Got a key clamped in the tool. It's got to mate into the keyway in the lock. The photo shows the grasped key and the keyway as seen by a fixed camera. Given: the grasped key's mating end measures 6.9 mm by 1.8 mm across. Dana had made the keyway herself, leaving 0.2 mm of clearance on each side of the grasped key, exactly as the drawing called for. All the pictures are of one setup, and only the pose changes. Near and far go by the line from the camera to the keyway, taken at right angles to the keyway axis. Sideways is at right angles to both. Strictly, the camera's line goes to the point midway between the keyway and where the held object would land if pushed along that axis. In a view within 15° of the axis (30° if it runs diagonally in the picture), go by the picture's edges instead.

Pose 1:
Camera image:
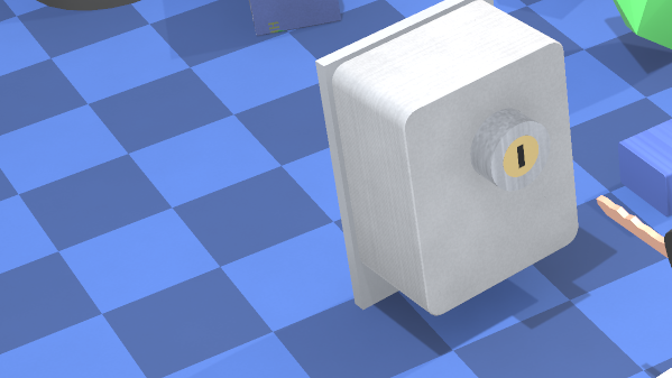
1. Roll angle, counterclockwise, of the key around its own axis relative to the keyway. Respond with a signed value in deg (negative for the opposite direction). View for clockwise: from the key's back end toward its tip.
13

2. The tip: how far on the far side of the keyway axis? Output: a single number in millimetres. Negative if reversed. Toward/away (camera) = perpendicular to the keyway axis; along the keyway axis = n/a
0.2

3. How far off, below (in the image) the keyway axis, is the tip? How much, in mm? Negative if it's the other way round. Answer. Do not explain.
-1.4
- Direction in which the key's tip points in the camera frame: [-0.60, -0.45, 0.66]

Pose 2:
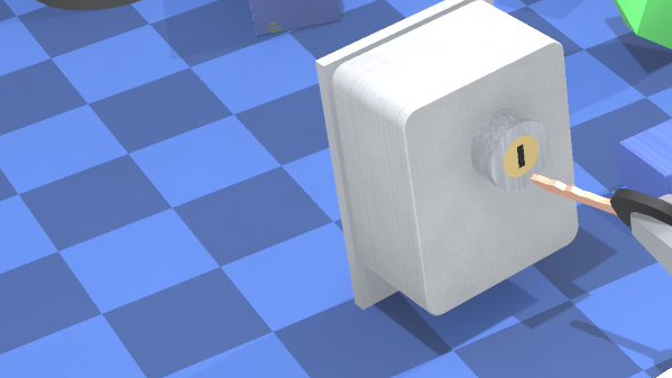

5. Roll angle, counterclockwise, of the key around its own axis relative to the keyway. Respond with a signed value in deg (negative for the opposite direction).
28

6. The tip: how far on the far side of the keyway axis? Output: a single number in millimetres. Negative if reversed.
3.5

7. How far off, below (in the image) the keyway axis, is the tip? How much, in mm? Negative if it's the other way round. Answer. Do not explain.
3.4
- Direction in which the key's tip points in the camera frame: [-0.79, -0.28, 0.55]

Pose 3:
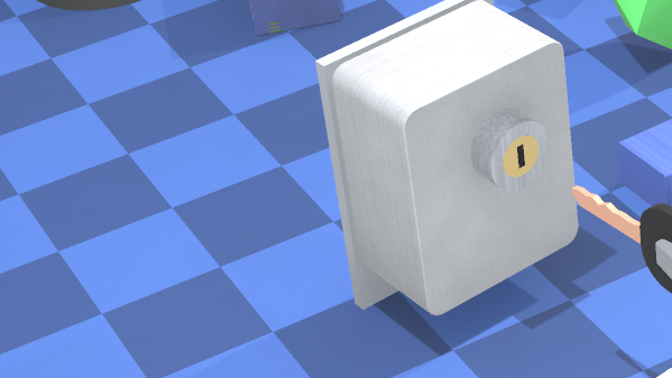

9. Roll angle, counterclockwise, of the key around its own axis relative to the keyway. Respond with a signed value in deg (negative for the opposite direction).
0

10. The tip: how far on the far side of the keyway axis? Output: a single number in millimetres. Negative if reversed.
0.0

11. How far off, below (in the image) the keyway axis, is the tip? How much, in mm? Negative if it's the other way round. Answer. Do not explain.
0.0
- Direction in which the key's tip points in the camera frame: [-0.60, -0.39, 0.70]

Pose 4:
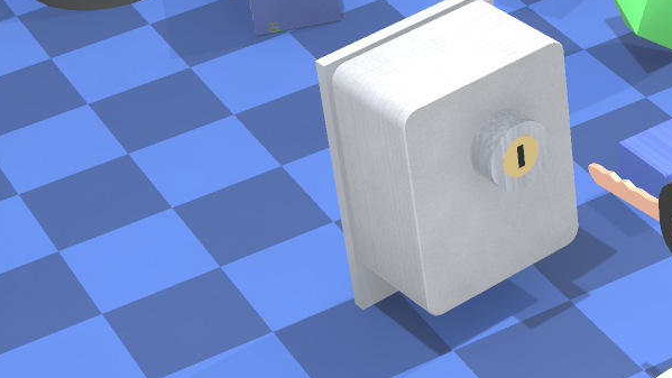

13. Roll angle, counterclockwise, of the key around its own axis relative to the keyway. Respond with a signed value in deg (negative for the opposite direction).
0

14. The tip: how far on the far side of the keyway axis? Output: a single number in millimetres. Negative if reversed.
-9.0

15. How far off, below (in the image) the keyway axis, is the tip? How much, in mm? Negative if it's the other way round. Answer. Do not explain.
-7.5
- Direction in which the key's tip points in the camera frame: [-0.60, -0.39, 0.70]

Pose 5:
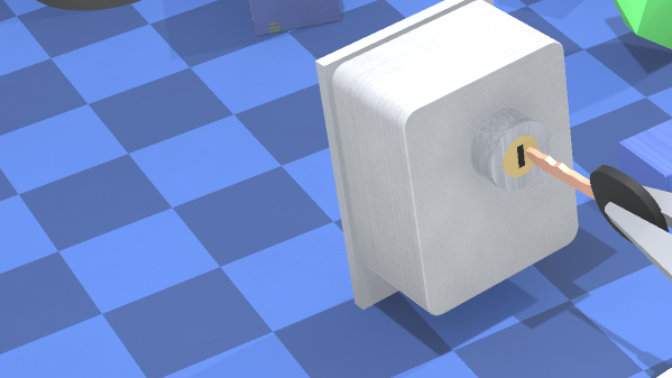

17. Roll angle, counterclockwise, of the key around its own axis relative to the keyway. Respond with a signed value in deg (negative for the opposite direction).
13

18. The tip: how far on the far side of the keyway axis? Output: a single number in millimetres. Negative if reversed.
1.2

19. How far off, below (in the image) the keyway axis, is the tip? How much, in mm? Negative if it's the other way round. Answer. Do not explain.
-2.3
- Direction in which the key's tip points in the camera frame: [-0.63, -0.38, 0.68]

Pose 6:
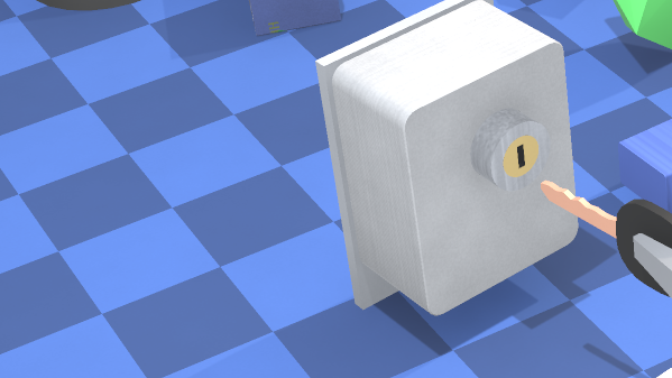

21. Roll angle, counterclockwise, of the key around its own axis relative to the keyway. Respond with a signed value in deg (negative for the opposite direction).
-1

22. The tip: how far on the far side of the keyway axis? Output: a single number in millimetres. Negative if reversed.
-3.0

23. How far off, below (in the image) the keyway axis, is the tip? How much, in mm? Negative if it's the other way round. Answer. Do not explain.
3.4
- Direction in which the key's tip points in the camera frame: [-0.69, -0.40, 0.61]

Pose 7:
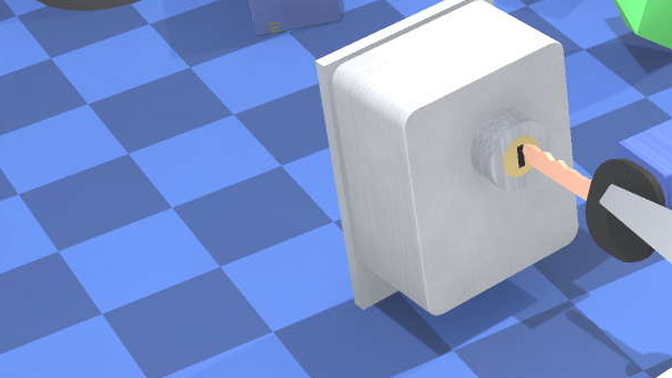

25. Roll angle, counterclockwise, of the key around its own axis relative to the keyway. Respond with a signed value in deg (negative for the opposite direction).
-21

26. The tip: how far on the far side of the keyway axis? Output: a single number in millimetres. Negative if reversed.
-1.4

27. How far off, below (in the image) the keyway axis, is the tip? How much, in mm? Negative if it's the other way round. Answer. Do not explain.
-2.8
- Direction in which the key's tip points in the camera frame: [-0.61, -0.41, 0.67]

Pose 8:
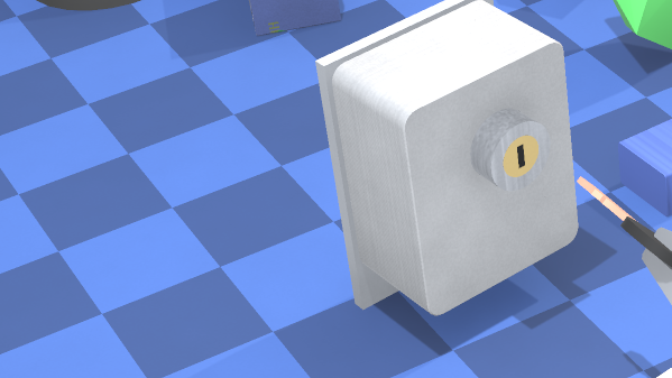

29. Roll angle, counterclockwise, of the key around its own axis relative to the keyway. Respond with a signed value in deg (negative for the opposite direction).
41

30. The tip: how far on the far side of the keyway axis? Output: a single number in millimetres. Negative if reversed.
-2.4

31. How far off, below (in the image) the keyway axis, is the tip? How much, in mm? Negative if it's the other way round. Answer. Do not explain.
-3.1
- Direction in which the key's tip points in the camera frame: [-0.49, -0.45, 0.75]
